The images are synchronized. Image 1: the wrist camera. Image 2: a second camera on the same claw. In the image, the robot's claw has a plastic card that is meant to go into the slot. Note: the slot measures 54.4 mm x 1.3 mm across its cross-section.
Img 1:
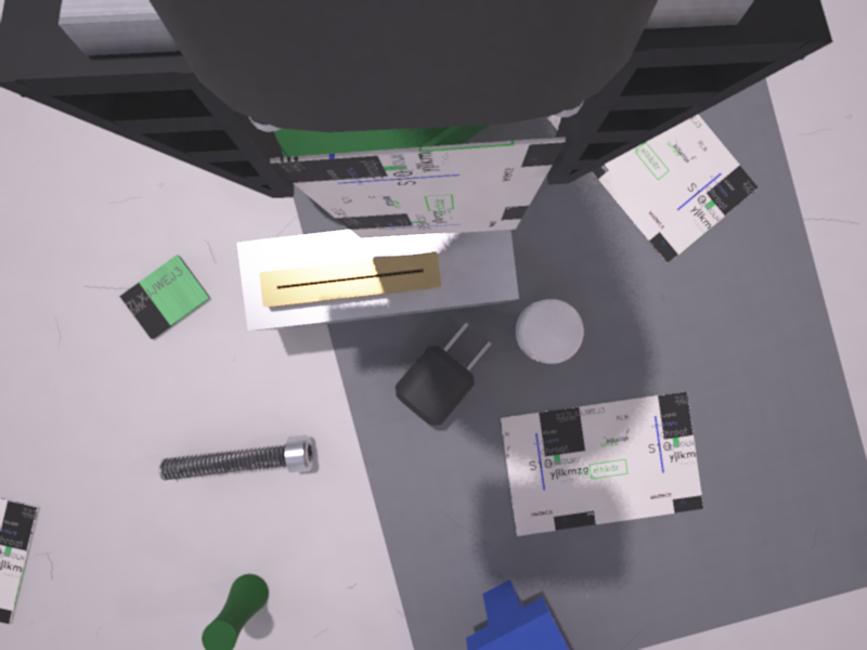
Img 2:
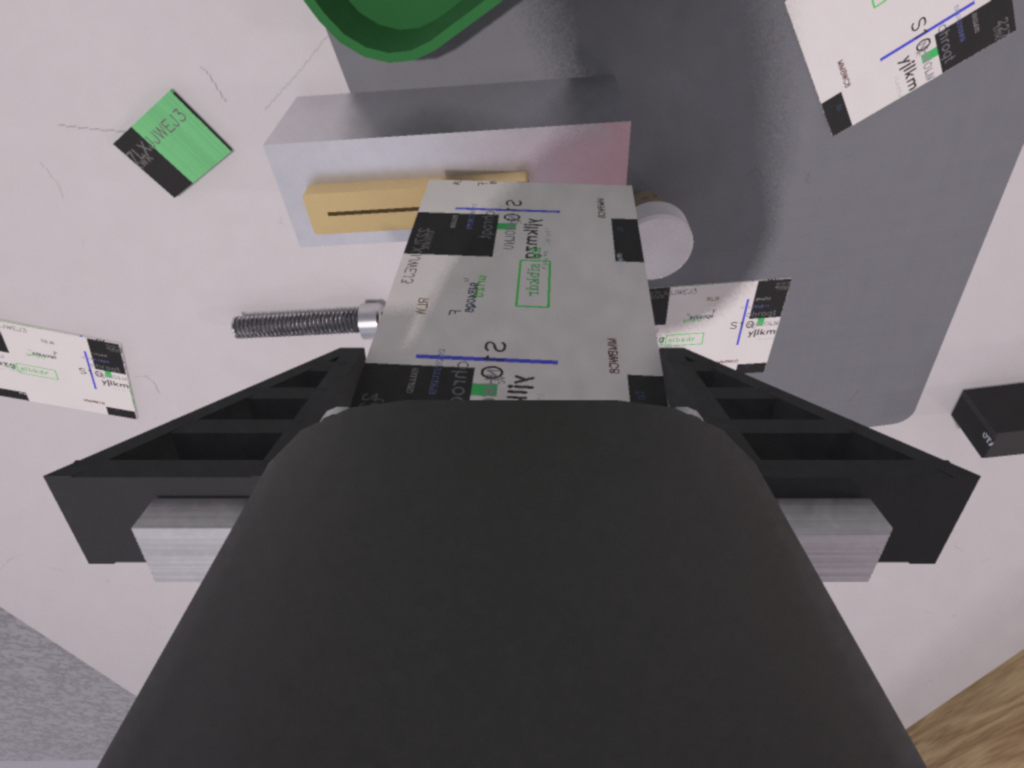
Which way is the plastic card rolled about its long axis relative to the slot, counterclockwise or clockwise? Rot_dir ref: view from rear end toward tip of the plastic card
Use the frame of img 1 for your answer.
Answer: Clockwise

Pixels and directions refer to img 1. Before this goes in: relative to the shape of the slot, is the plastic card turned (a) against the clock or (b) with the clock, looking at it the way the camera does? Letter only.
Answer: b

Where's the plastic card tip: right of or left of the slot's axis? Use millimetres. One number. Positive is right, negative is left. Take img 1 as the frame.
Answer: 32

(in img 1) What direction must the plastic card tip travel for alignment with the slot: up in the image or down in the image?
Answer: Down

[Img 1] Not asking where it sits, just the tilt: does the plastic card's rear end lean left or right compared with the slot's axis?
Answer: Left

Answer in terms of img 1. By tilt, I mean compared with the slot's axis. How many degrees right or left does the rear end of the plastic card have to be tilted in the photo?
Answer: 4° right.
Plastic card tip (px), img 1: (437, 232)
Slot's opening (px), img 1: (350, 279)
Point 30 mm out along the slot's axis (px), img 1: (335, 270)
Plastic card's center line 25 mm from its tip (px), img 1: (433, 218)
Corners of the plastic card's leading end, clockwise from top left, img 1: (364, 236), (511, 226), (511, 229), (364, 238)
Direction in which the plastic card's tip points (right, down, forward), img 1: [0.06, 0.00, 1.00]
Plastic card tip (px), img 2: (529, 183)
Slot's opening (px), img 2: (417, 208)
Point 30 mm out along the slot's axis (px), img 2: (405, 266)
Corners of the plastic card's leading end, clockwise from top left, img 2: (434, 179), (626, 185), (626, 188), (434, 182)
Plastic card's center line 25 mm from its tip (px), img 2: (525, 233)
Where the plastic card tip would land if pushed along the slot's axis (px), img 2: (529, 165)
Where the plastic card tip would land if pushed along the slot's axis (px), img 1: (436, 238)

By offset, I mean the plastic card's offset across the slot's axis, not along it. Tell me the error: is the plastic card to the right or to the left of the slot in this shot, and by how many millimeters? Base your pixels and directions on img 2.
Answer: To the right, 30 millimeters

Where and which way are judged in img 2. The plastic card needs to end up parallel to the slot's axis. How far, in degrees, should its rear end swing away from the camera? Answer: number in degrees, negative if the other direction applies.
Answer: -1
